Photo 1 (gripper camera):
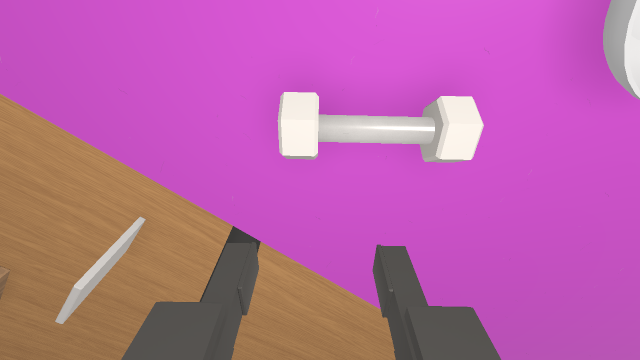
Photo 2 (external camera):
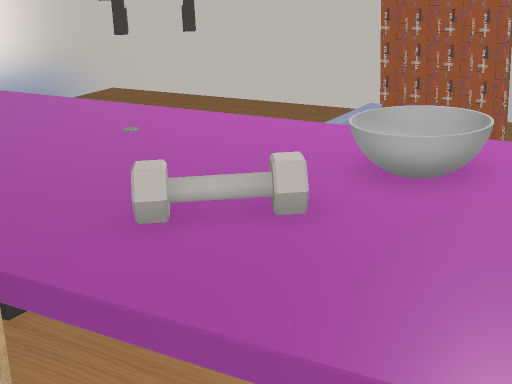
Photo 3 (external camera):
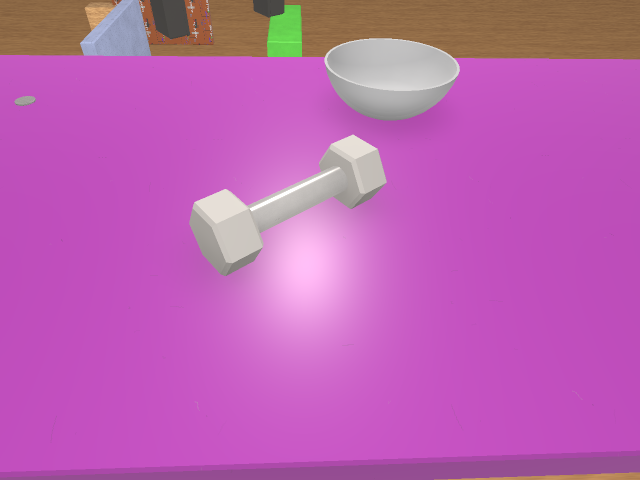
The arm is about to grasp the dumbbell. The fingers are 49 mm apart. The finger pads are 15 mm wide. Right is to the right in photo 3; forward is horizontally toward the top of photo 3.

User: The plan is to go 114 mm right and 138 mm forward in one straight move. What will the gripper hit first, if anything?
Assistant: Nothing
